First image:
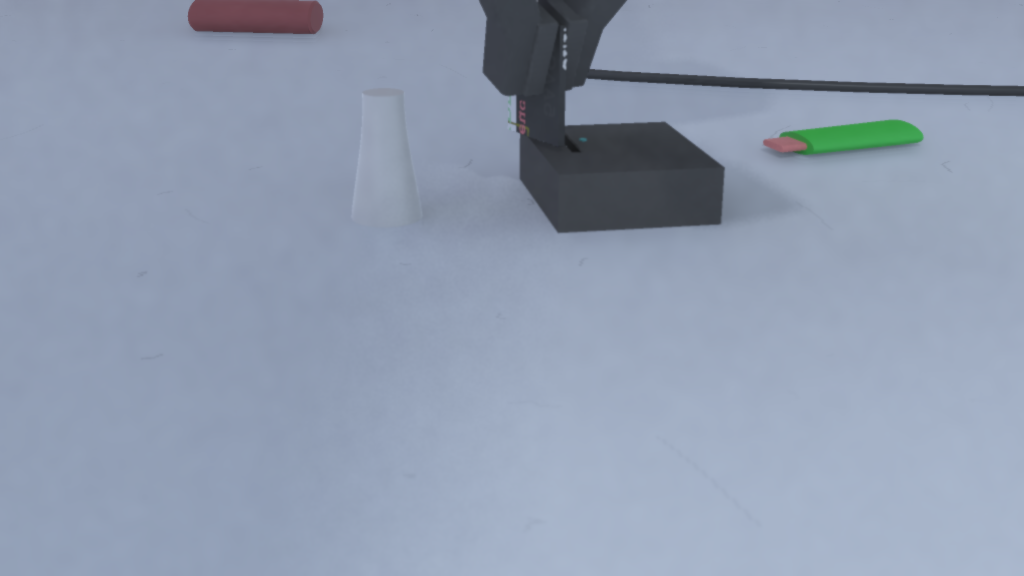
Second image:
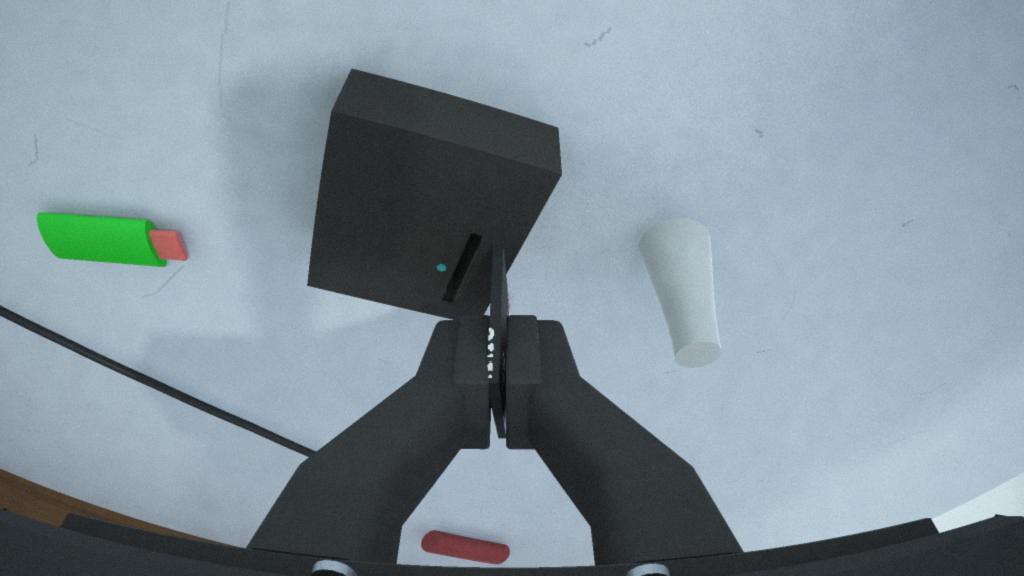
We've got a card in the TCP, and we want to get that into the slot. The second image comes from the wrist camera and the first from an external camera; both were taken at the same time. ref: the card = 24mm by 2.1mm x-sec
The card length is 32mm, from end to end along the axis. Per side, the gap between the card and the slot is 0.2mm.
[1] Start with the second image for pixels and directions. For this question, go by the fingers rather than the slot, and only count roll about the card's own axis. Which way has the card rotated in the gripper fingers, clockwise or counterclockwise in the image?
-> Counterclockwise
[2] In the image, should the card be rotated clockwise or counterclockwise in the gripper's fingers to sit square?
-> clockwise
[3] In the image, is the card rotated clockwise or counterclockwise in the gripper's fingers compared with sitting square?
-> counterclockwise
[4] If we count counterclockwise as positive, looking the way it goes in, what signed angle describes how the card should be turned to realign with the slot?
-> -23°
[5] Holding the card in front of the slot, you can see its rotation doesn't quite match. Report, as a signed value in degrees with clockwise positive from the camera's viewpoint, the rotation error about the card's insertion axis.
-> -23 degrees
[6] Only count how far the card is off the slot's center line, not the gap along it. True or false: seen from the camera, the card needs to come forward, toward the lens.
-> True
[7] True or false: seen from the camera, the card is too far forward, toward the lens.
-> False
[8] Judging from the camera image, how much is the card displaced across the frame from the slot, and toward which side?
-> 9.4 mm toward the right
